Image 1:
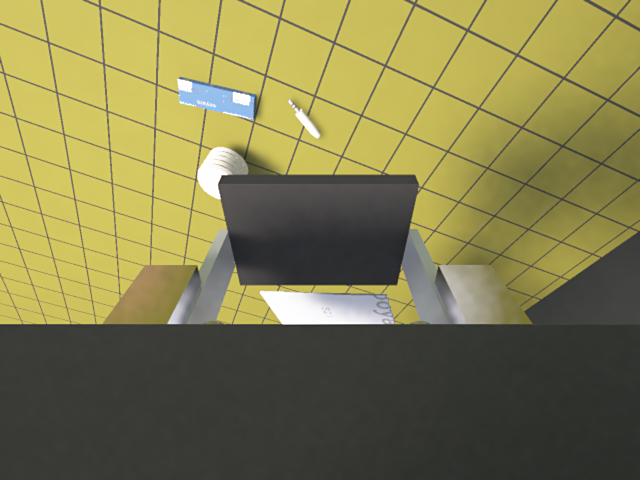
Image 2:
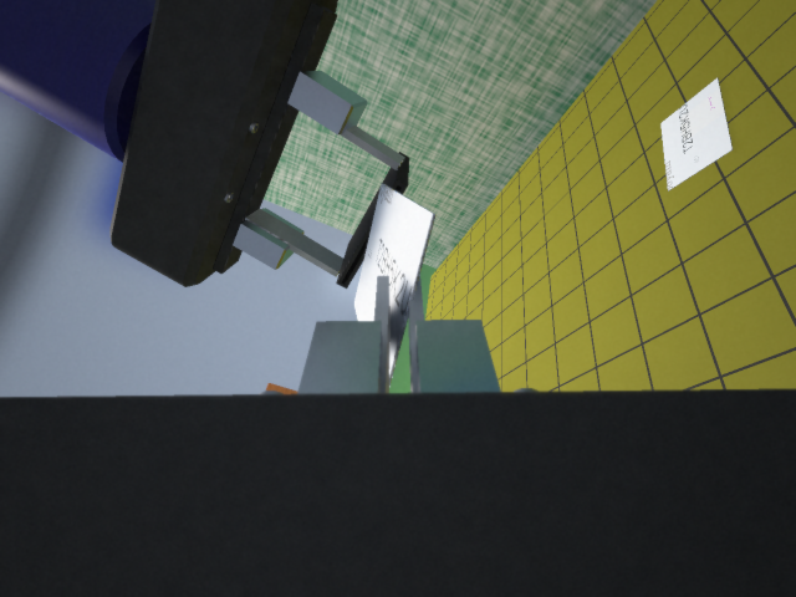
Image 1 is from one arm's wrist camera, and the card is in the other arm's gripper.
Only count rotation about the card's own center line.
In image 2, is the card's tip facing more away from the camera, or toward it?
away
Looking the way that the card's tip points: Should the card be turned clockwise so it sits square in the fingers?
no
